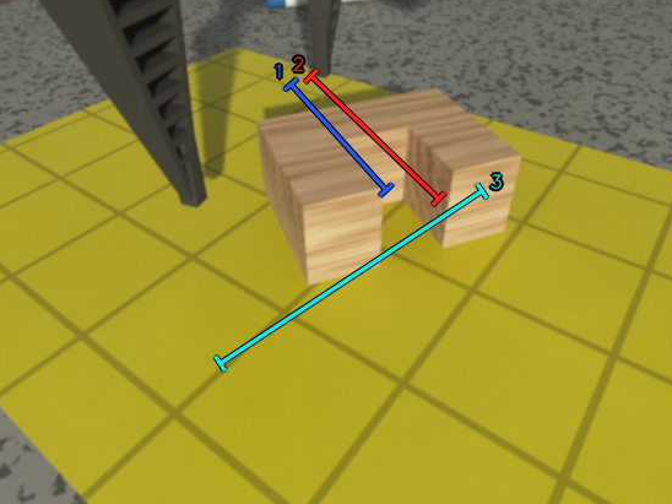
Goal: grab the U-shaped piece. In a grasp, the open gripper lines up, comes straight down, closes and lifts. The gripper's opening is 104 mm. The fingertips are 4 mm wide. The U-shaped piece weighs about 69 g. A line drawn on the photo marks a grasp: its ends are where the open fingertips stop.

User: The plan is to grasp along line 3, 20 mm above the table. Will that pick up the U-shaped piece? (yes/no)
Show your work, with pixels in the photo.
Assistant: Open fingertips: (220, 363) and (482, 191)
Way in: a finger hits the U-shaped piece at (505, 156).
Answer: no
